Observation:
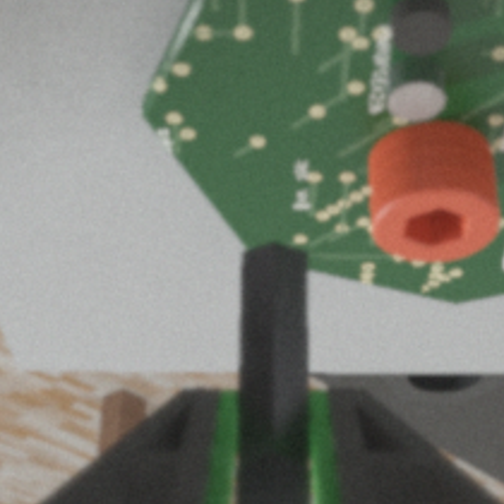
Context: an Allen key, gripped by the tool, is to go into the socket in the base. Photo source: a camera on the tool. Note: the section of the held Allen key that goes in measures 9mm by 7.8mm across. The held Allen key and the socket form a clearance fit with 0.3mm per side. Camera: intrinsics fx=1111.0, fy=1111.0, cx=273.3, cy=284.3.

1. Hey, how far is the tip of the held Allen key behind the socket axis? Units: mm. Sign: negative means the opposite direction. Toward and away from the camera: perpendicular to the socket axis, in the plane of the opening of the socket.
-17.8

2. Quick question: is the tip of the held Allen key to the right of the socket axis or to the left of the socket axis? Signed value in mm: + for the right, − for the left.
-20.6

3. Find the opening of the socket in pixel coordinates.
[436, 229]

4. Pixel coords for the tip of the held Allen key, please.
[274, 259]

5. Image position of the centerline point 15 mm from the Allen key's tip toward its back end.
[273, 372]

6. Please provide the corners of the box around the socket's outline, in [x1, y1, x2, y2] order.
[404, 210, 468, 247]

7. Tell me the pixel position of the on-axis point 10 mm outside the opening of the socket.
[441, 291]

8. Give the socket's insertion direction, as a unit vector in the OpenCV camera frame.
[0.00, -0.85, 0.52]

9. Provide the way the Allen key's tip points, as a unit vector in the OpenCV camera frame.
[0.00, -0.85, 0.53]

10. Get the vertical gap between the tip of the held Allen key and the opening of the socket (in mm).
15.3 mm

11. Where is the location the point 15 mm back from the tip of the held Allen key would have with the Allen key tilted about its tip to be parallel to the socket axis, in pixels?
[273, 372]

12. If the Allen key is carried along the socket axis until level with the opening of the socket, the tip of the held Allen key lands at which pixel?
[274, 156]
